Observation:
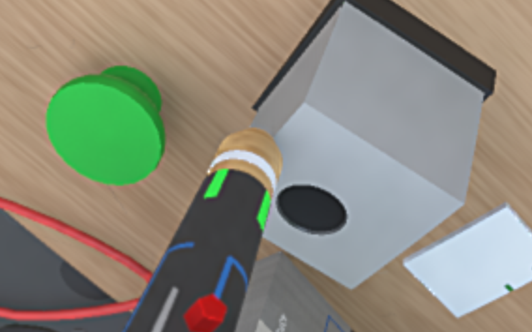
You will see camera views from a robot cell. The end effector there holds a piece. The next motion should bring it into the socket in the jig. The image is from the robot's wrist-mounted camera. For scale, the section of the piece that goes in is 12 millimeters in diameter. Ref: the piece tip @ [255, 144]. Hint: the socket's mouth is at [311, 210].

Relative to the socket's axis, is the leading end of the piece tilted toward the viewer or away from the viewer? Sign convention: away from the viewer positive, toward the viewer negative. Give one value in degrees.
11

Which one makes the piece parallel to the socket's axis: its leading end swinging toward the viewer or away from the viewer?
toward

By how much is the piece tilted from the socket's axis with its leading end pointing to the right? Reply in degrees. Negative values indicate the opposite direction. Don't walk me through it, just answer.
-3

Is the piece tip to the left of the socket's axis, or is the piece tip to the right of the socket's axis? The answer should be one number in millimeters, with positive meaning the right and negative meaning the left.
-14.6

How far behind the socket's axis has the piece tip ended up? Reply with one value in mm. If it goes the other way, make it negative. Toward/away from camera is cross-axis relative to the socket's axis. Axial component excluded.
-13.3

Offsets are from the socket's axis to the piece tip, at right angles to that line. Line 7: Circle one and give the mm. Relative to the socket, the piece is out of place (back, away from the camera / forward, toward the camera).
Forward, toward the camera, 13.3 mm
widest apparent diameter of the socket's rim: 69 px
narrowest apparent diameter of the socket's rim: 43 px
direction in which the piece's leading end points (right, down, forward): [0.31, -0.46, 0.83]
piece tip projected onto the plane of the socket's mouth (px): [257, 140]
